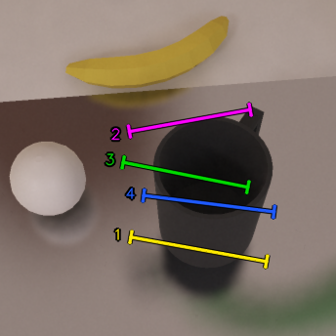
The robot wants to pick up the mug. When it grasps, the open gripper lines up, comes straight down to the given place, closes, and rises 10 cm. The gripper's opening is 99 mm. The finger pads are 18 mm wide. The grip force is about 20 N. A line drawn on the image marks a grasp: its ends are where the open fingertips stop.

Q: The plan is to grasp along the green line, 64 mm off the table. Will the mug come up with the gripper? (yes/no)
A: no
